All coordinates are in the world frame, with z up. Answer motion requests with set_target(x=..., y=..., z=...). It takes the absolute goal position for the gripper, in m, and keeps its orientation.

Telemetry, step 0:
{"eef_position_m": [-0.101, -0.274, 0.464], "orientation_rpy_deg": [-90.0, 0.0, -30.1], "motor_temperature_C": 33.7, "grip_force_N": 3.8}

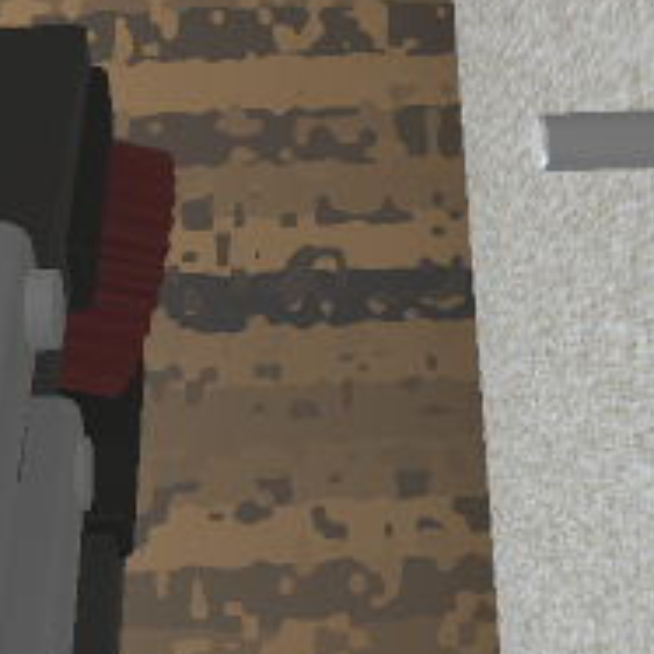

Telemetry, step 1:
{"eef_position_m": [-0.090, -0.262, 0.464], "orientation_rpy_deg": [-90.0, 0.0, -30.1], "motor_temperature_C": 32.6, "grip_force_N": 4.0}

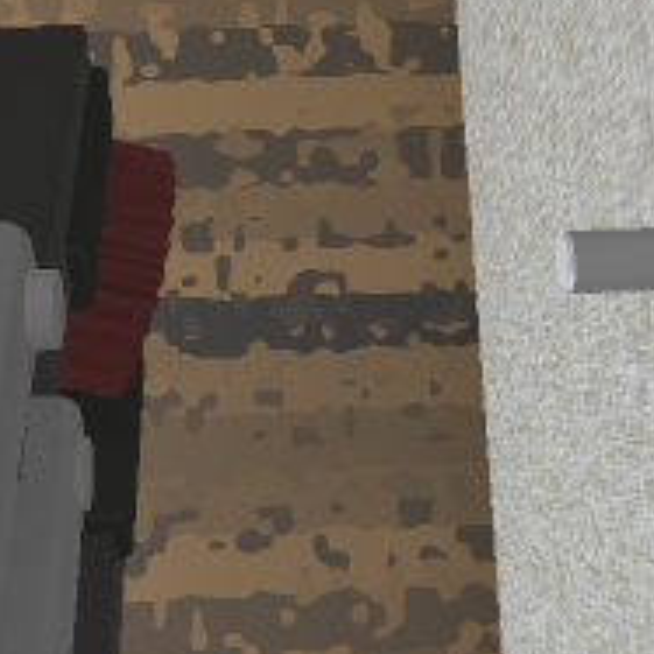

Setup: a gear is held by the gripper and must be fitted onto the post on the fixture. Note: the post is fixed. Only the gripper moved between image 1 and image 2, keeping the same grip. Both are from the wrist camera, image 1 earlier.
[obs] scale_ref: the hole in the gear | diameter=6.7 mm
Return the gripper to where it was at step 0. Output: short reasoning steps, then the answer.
Now at [-0.090, -0.262, 0.464]
Move by [-0.011, -0.012, 0.000]
x: -0.090 - 0.011 = -0.101
y: -0.262 - 0.012 = -0.274
z: 0.464 + 0.000 = 0.464
Final answer: set_target(x=-0.101, y=-0.274, z=0.464)

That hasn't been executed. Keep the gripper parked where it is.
set_target(x=-0.090, y=-0.262, z=0.464)
